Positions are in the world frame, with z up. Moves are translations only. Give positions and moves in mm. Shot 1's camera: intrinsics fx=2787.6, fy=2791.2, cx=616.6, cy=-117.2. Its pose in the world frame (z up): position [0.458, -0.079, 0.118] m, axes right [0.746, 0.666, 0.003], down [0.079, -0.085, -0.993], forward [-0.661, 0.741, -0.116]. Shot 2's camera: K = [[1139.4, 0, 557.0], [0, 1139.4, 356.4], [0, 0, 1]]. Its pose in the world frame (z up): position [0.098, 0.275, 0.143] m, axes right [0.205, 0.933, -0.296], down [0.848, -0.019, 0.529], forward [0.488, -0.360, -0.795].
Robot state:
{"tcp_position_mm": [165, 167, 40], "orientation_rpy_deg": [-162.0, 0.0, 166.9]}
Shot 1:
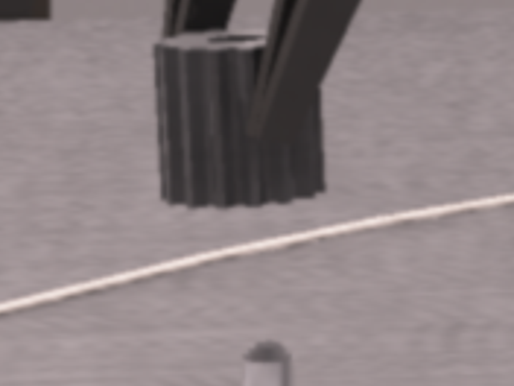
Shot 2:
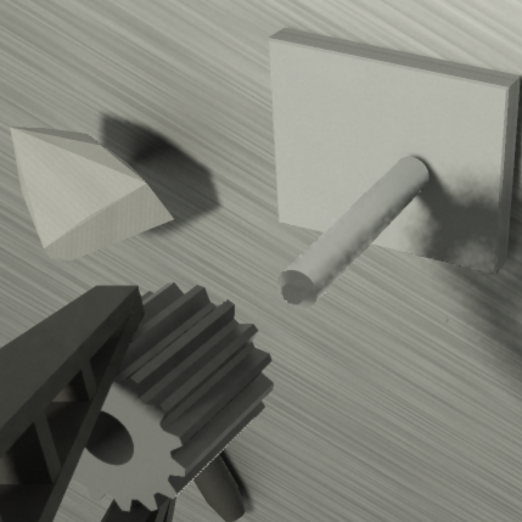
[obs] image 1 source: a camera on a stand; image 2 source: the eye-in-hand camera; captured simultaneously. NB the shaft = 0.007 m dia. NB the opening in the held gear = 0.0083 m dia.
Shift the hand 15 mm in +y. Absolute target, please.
[165, 182, 40]
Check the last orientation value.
[-162.0, 0.0, 166.9]
